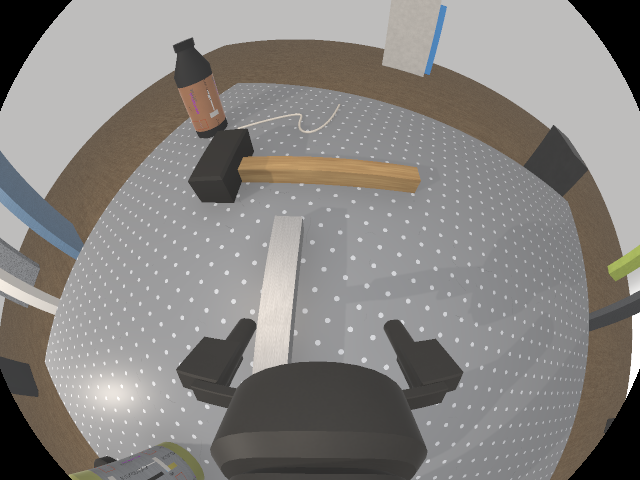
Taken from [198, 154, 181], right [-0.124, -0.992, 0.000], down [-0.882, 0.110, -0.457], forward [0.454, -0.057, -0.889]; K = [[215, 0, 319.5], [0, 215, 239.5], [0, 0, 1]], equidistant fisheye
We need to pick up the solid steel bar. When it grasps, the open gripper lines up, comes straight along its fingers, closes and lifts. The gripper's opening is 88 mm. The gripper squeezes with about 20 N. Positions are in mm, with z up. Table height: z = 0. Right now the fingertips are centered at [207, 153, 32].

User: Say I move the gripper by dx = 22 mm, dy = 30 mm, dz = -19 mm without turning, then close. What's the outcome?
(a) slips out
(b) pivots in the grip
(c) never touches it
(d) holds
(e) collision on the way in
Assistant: d

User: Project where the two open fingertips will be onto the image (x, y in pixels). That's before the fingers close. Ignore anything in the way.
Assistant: [227, 302] and [334, 307]

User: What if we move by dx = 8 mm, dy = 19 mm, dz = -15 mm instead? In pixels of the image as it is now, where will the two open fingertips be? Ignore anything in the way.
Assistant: [239, 318] and [352, 322]

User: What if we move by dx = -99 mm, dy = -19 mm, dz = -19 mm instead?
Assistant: [302, 443] and [413, 433]

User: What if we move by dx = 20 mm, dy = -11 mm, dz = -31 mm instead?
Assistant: [278, 304] and [381, 304]

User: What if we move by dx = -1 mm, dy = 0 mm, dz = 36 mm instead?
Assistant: [239, 321] and [401, 323]
